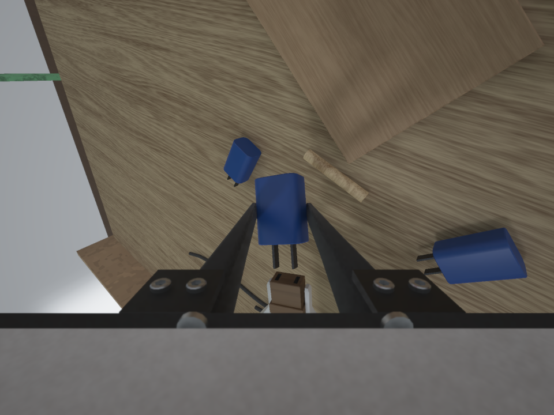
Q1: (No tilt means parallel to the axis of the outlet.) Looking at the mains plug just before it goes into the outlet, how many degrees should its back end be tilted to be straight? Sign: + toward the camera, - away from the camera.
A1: +24°

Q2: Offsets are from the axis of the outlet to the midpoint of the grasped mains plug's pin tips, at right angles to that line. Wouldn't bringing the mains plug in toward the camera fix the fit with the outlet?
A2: No

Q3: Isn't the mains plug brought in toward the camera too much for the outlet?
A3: Yes

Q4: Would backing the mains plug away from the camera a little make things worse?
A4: No
